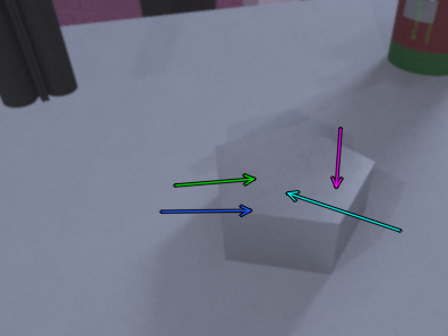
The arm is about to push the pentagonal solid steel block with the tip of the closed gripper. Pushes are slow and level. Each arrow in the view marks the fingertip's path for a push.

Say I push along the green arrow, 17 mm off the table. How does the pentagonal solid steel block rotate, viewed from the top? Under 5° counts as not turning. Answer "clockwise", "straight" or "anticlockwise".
clockwise
